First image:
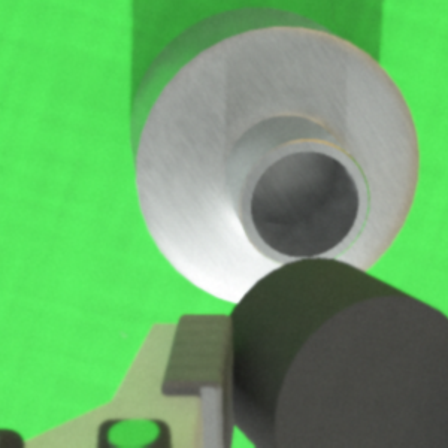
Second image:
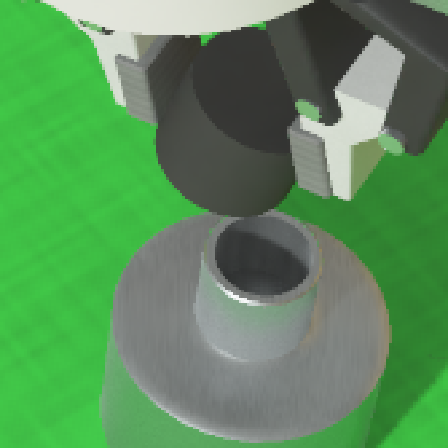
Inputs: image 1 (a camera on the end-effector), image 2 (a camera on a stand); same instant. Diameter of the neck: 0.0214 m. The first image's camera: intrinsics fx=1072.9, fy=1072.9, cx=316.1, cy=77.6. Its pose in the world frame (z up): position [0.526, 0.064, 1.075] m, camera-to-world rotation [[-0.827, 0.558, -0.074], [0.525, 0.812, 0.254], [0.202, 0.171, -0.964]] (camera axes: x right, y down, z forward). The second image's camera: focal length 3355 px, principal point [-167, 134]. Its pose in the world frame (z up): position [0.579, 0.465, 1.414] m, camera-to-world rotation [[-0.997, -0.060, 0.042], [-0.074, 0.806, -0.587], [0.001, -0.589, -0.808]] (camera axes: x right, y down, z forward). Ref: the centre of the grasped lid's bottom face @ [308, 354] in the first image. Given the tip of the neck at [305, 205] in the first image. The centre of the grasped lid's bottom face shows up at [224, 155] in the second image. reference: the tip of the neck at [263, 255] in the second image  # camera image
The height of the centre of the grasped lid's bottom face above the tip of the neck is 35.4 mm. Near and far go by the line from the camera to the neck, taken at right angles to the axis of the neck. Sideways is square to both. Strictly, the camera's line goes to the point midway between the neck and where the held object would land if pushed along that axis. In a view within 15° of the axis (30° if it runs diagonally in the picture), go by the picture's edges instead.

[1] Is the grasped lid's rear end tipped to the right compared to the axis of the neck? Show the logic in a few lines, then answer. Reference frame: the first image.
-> Leading end at [308, 354]
20 mm back along its center line: [380, 408]
If it were straight, that would be at [344, 431]
The difference has a component of 42.6 px to the right
At about 9.17 px/mm, that's 42.6 / 9.17 = 4.6 mm
Its rear end leans asin(4.6 / 20) = 13° that way, so its leading end points to the left
Final answer: Yes

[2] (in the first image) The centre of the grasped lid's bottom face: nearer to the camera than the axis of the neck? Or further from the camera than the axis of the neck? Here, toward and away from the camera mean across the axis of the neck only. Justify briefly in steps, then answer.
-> The first image: leading end at [308, 354], neck at [305, 205]
The second image: leading end at [224, 155], neck at [263, 255]
Let g be the gap along the axis, d the offset away from the first image's camera, and s the offset to the right in the first image
s ≈ -9.9 mm
In the first image it looks 16.0 mm out along the axis: 0.34 g + 0.94 d + 0.08 s = 16.0
In the second image it looks 15.6 mm out along the axis: 0.57 g - 0.82 d + 0.06 s = 15.6
Solving: g = 35.6 mm, d = 5.0 mm
Final answer: Further
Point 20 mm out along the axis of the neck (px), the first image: [332, 245]
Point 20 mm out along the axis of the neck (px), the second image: [275, 191]
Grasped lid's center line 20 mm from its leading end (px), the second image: [263, 90]
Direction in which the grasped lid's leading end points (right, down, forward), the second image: [-0.23, 0.54, 0.81]
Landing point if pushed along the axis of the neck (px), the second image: [205, 270]
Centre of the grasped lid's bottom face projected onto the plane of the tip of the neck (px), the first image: [265, 261]

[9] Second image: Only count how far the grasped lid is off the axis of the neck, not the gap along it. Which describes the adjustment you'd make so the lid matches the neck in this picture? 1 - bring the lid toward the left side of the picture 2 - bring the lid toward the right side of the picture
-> 2

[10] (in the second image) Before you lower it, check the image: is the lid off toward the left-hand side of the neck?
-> Yes
